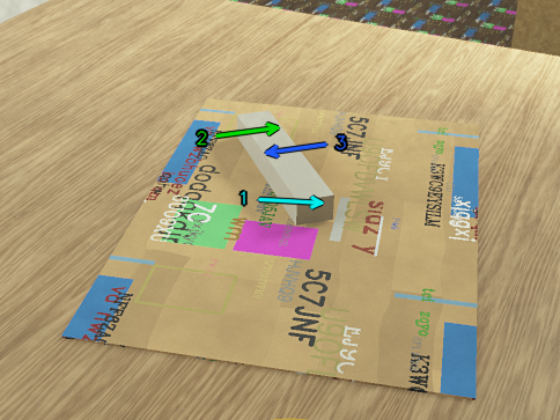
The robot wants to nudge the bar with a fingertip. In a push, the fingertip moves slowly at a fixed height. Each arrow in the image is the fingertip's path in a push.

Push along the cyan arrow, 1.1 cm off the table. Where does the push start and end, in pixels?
From (260, 199) to (321, 202)

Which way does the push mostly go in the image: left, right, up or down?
right

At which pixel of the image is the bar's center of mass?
(281, 163)

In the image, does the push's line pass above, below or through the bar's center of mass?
Below it

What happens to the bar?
It slides, and turns counterclockwise by about 15° (seen from above).
